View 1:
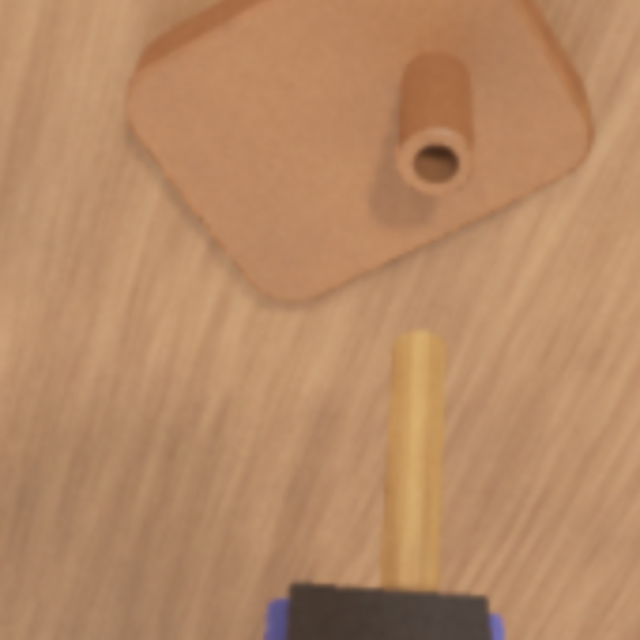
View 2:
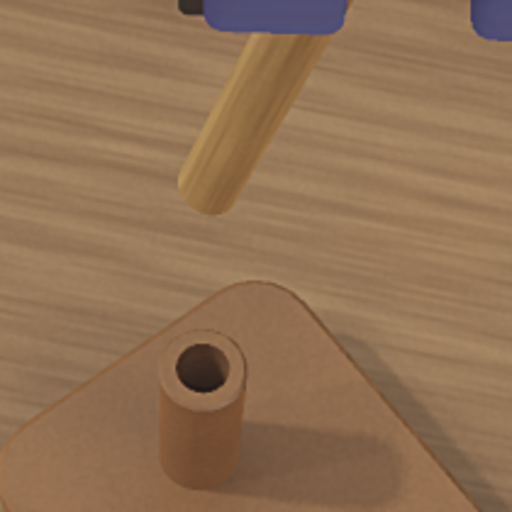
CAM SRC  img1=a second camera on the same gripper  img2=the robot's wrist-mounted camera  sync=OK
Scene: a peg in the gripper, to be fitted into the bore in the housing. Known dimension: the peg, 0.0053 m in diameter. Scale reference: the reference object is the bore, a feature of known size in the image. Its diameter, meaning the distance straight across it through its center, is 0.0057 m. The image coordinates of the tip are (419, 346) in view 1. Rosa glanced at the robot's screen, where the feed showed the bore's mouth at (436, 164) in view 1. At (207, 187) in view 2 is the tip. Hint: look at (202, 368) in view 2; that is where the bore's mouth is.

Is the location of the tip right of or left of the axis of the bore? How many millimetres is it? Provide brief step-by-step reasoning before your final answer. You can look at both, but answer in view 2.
Tip at (207, 187), bore at (202, 368)
Gap along the axis ≈ 37.7 mm
Pushed straight in, it lands at (198, 383)
Its miss has a component of 3.9 px left
Scale that way ≈ 9.49 px/mm
Offset = 3.9 / 9.49 = 0.4 mm
Answer: 0.4 mm left

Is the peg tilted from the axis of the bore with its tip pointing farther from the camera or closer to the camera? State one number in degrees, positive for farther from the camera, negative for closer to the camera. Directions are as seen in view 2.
-2

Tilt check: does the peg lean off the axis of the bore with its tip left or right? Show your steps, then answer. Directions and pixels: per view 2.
Tip at (207, 187)
10 mm back along its center line: (244, 119)
If it were straight, that would be at (211, 118)
The difference has a component of 33.8 px right
At about 12.62 px/mm, that's 33.8 / 12.62 = 2.7 mm
Its back end leans asin(2.7 / 10) = 16° that way, so its tip points left
Answer: Left

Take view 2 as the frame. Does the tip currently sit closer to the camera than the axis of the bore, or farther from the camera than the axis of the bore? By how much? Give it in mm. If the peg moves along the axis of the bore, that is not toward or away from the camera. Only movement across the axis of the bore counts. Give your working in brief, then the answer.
View 2: tip at (207, 187), bore at (202, 368)
View 1: tip at (419, 346), bore at (436, 164)
Let g be the gap along the axis, d the offset away from view 2's camera, and s the offset to the right in view 2
s ≈ -0.4 mm
In view 2 it looks 15.0 mm out along the axis: 0.44 g + 0.9 d = 15.0
In view 1 it looks -1.7 mm across the axis (right is positive): 0.98 d - 0.18 s = -1.7
Solving: g = 37.8 mm, d = -1.8 mm
Answer: 1.8 mm closer

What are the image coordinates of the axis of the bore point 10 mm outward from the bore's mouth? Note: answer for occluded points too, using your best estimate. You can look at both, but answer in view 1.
(436, 207)

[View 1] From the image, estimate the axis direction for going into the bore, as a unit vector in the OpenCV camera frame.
[0.04, -0.42, 0.91]

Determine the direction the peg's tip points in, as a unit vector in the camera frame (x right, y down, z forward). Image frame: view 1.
[0.05, -0.65, 0.76]

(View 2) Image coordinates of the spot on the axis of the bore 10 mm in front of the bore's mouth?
(205, 323)

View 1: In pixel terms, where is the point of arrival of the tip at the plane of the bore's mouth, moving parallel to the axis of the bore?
(422, 158)

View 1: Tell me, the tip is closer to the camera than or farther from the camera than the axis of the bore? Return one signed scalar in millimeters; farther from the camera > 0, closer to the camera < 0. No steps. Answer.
-0.7

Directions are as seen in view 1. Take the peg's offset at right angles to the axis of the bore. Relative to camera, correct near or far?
Far
